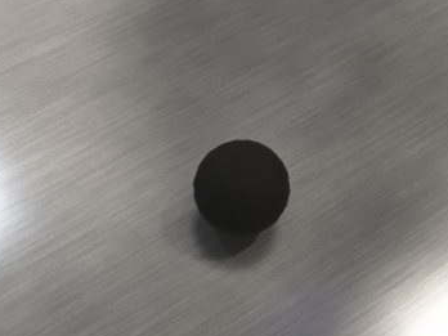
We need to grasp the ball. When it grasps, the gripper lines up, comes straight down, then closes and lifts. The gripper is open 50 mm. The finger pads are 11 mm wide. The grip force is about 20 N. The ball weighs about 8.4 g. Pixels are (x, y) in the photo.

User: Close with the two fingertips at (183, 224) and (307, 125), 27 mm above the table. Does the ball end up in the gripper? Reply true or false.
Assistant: false
